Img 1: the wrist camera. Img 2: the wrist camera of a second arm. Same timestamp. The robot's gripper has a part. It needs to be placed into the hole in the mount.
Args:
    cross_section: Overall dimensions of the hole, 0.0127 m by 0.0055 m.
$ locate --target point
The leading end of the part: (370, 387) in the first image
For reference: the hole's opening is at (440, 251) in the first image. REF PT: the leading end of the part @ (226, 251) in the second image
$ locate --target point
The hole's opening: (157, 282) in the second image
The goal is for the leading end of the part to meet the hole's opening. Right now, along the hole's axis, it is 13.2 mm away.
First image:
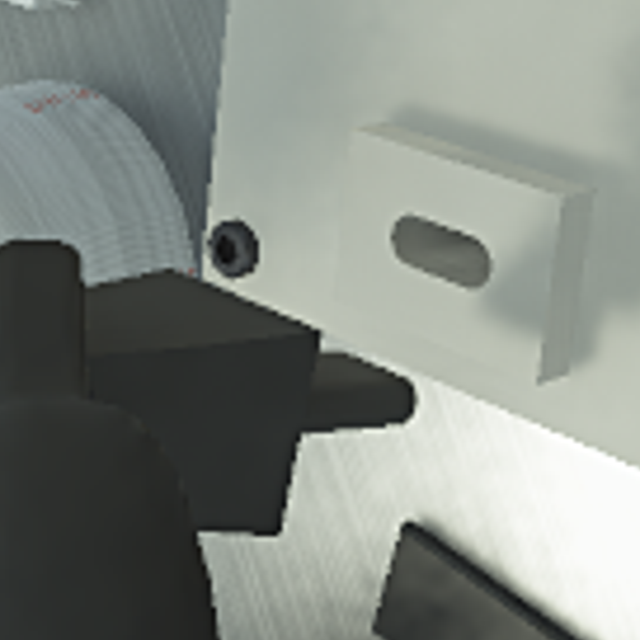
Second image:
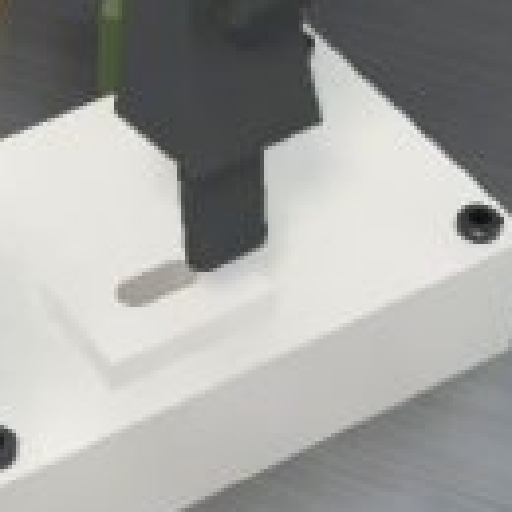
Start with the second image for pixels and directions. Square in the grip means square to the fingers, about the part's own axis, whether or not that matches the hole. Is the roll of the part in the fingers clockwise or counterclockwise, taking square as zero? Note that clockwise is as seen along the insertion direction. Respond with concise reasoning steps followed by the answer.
Across its tip, its midline runs from (190, 267) to (261, 234)
Square in the fingers, that would run from (187, 264) to (265, 237)
So it's rolled about 9° counterclockwise
Answer: Counterclockwise

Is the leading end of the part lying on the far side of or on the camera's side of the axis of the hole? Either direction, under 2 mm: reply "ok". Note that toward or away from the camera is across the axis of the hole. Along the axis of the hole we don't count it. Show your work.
The second image: tip at (226, 251), hole at (157, 282)
The first image: tip at (370, 387), hole at (440, 251)
Let g be the gap along the axis, d the offset away from the second image's camera, and s the offset to the right in the second image
s ≈ 9.0 mm
In the second image it looks 4.4 mm out along the axis: 0.7 g + 0.72 d - 0.02 s = 4.4
In the first image it looks 9.8 mm out along the axis: 0.64 g - 0.69 d - 0.35 s = 9.8
Solving: g = 13.2 mm, d = -6.5 mm
Answer: Camera's side

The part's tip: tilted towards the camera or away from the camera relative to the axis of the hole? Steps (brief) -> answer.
Tip at (226, 251)
30 mm back along its center line: (213, 54)
If it were straight, that would be at (237, 73)
The difference has a component of 20.6 px away from the camera
At about 5.36 px/mm, that's 20.6 / 5.36 = 3.8 mm
Its back end leans asin(3.8 / 30) = 7° that way, so its tip points towards the camera
Answer: Towards

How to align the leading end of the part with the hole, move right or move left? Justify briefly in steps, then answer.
Tip at (226, 251), hole at (157, 282)
Gap along the axis ≈ 13.2 mm
Pushed straight in, it lands at (222, 320)
Its miss has a component of 66.2 px right
Scale that way ≈ 7.37 px/mm
Offset = 66.2 / 7.37 = 9.0 mm
Answer: Left

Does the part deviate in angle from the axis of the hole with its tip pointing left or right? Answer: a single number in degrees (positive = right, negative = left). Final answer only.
+6

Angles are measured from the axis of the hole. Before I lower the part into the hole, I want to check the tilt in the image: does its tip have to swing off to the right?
No
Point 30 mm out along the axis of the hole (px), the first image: (232, 302)
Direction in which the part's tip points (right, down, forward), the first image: [0.75, 0.08, 0.65]
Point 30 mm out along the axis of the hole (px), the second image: (162, 117)
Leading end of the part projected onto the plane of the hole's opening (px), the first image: (456, 360)

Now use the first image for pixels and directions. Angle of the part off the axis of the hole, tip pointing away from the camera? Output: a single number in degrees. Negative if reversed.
+4

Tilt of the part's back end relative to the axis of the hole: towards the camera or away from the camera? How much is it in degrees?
Towards, 4°
